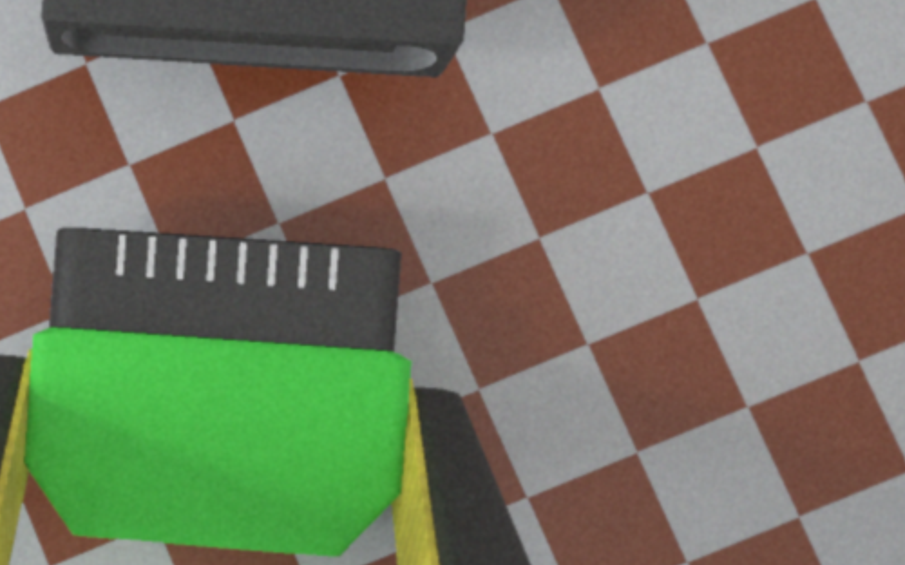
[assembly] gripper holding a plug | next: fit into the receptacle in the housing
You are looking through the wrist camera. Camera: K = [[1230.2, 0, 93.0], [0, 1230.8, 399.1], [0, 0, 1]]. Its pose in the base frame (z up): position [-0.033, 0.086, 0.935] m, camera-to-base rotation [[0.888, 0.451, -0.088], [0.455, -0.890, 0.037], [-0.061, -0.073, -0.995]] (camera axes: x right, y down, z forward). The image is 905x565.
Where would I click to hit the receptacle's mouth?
(246, 49)

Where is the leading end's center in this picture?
(227, 240)

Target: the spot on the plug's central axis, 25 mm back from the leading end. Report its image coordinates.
(206, 517)

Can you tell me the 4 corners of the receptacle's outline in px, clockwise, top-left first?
(61, 25), (439, 48), (424, 72), (67, 51)

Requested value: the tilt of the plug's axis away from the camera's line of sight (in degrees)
82 degrees

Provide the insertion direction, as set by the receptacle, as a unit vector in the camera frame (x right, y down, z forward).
[0.08, -0.99, 0.07]

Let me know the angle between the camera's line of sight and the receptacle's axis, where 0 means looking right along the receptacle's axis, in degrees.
70 degrees

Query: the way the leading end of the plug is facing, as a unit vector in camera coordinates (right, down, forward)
[0.07, -1.00, 0.00]

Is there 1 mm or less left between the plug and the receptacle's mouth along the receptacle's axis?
No

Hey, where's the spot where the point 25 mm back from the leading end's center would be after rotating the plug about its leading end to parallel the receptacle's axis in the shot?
(205, 518)

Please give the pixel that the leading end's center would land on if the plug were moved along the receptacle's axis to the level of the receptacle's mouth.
(239, 77)

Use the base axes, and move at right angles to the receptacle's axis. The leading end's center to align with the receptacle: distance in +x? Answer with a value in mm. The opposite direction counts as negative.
0.2

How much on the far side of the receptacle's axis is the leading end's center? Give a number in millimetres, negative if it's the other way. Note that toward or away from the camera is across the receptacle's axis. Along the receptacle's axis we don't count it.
7.0

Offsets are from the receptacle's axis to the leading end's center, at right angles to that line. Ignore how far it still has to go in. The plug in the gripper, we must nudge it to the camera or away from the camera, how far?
To the camera, 7.0 mm.

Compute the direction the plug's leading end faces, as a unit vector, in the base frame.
[-0.38, 0.92, 0.07]

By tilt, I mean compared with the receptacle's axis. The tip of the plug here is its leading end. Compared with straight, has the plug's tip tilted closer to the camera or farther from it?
Closer to the camera.

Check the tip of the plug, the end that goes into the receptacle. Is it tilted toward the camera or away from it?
Toward the camera

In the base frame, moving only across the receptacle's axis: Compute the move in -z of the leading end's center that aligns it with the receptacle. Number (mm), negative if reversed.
-7.0

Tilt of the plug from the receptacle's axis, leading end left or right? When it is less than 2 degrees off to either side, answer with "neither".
neither

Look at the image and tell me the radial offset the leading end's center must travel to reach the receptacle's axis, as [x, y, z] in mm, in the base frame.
[0.2, 0.1, 7.0]

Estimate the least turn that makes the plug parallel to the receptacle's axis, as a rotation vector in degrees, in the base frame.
[-4, -1, 0]
